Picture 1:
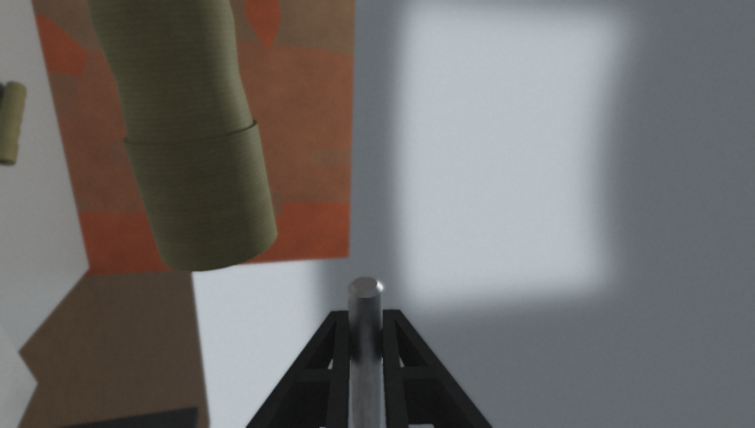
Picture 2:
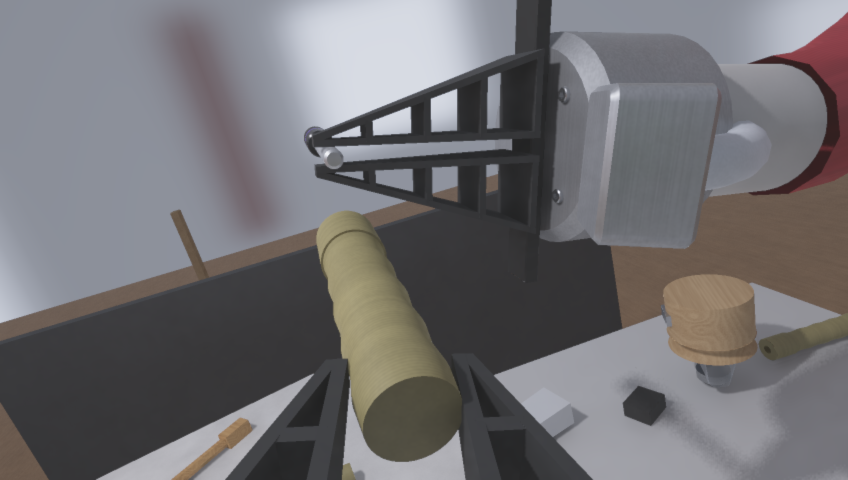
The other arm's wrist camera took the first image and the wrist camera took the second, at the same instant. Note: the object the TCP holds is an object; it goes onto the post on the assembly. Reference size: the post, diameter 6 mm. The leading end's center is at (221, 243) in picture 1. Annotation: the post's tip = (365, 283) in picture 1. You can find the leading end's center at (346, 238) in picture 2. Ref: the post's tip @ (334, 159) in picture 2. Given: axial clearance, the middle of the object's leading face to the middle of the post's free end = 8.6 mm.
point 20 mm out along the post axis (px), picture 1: (363, 171)
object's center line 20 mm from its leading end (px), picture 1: (190, 116)
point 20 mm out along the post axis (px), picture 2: (341, 167)
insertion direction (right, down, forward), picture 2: [-0.27, -0.28, 0.92]
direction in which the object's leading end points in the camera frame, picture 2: [-0.27, -0.34, 0.90]
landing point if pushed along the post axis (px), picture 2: (342, 231)
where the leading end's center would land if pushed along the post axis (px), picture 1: (229, 289)
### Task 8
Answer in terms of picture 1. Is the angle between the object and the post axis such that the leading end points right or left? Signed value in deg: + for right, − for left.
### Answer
3
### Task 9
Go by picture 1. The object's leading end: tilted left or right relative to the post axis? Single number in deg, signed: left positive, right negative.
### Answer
-3
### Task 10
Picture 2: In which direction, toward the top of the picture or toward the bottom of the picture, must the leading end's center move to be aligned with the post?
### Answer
up
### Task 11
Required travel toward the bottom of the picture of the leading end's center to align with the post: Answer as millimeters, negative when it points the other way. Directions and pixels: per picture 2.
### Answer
-22.7
